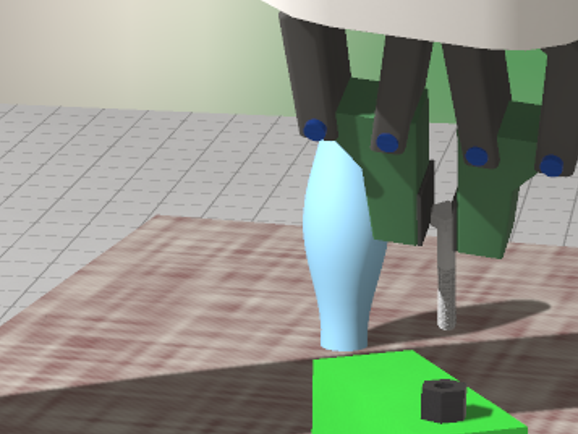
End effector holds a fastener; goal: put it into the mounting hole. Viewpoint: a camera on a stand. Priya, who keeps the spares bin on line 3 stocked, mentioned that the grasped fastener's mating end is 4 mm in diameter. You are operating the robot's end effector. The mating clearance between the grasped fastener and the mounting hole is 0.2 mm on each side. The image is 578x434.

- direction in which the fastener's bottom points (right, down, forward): [0.01, 0.75, 0.66]

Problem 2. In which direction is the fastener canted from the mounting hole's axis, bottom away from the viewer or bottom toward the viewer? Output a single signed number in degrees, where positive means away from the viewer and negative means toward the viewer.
28.3

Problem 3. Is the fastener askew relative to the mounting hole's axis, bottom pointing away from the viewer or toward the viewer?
away
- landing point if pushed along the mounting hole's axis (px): [445, 389]
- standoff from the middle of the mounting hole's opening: 14 mm
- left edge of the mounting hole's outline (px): [433, 385]
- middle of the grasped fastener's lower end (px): [447, 324]

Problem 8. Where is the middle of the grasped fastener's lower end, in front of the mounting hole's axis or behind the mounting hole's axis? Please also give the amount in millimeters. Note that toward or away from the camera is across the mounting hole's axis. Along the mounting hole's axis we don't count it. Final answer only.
in front, 3 mm
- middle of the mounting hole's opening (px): [444, 385]
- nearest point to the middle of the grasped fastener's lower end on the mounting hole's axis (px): [445, 320]
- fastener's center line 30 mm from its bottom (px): [446, 219]
